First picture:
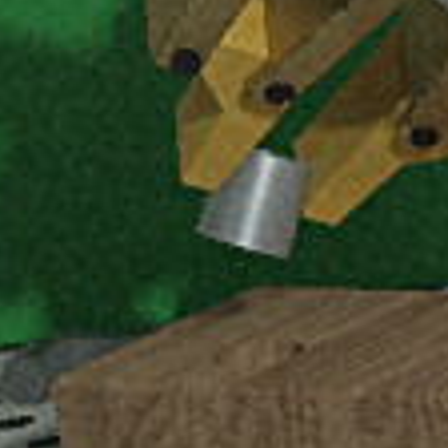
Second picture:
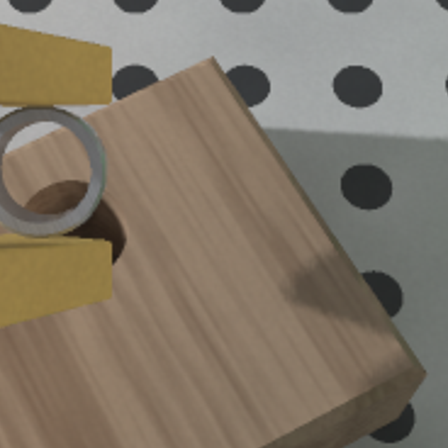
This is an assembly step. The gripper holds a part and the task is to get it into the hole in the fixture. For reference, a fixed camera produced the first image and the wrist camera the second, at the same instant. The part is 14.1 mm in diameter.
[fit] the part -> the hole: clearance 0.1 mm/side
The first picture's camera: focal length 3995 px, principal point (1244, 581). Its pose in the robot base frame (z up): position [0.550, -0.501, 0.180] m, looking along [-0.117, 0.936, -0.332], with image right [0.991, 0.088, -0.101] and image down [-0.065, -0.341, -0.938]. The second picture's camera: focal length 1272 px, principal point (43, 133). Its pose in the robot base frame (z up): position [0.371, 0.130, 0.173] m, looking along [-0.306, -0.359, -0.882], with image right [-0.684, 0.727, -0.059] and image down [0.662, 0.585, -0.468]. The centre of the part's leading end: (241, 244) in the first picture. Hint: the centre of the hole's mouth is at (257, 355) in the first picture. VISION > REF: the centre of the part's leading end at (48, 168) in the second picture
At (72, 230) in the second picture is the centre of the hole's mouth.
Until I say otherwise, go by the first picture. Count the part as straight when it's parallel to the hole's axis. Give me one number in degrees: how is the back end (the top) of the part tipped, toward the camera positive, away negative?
-11°
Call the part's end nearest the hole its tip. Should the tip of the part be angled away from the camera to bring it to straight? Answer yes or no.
yes
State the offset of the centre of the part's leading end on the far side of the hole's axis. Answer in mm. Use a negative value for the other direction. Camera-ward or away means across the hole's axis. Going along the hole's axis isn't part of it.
-2.0
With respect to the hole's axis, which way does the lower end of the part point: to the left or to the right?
left
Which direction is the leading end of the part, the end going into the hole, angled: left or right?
left
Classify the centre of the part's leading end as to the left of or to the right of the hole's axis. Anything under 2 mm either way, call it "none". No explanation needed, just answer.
none
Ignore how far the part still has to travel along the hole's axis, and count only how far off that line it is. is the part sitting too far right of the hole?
yes
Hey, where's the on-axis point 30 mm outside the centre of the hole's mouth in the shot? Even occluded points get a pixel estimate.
(222, 166)
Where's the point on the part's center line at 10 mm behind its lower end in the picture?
(259, 182)
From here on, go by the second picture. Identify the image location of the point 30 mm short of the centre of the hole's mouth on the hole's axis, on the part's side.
(61, 119)
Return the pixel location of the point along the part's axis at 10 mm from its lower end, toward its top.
(42, 170)
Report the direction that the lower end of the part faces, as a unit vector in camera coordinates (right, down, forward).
[0.07, 0.00, 1.00]
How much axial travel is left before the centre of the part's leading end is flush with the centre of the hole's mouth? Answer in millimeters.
18.0 mm
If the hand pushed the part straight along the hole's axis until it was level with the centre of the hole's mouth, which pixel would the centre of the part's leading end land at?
(55, 229)
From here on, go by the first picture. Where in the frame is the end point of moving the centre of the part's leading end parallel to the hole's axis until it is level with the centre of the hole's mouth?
(263, 357)
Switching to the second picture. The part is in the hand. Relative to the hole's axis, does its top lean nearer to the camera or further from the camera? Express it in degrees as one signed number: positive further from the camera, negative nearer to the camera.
-28
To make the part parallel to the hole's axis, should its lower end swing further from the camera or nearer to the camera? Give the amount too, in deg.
28° nearer
